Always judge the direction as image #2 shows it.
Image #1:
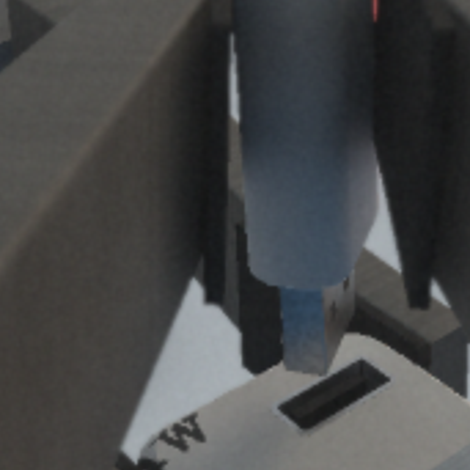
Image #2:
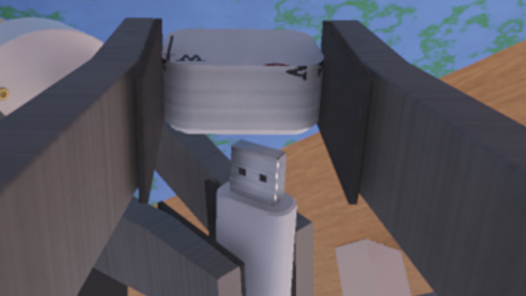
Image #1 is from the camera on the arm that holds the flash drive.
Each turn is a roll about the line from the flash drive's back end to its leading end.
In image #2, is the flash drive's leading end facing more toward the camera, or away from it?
Toward
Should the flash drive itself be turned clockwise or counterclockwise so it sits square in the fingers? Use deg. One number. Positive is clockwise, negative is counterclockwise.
18.7
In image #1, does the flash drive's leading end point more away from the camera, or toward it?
Away
